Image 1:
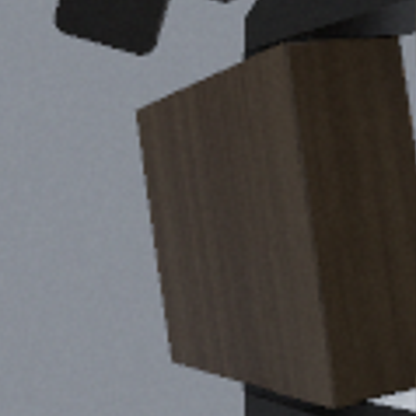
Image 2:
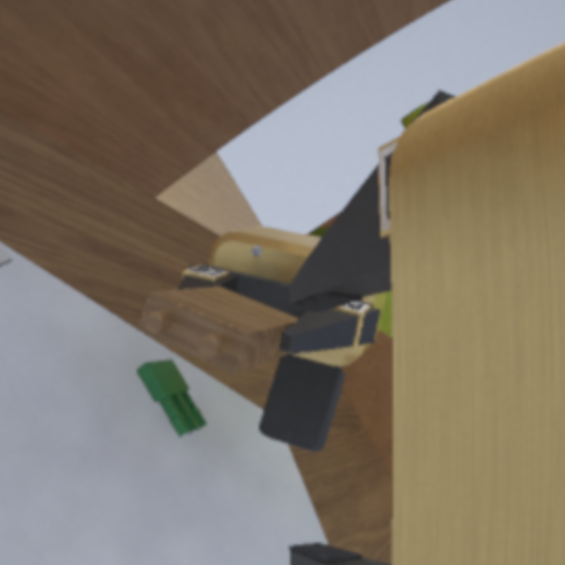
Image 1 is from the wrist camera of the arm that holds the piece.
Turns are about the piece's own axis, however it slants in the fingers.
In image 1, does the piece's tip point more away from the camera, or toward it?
away
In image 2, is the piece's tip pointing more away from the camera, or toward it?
toward
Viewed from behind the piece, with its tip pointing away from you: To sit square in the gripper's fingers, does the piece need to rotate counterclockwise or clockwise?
clockwise
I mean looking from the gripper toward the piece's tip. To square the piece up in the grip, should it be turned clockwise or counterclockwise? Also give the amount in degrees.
8 degrees clockwise
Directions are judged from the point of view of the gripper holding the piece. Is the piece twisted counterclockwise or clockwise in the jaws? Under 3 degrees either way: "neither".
counterclockwise
